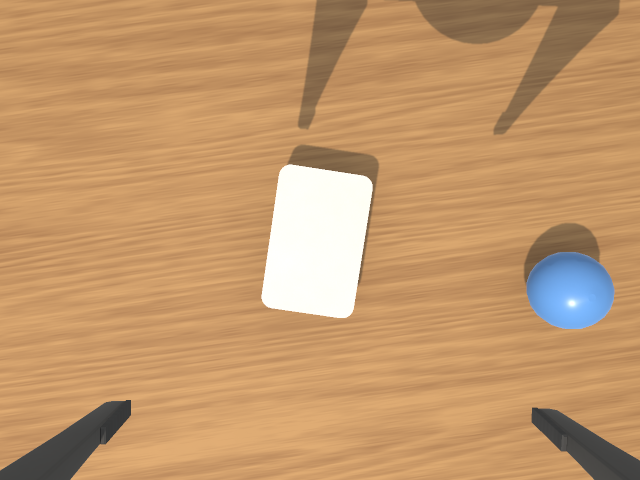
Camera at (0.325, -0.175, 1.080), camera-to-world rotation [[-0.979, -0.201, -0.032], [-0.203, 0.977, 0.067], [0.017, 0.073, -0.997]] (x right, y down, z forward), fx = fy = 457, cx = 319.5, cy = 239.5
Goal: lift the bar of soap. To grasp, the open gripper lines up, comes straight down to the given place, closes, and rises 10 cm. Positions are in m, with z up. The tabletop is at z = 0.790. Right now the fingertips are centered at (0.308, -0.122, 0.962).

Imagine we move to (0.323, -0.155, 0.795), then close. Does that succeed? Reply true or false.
true
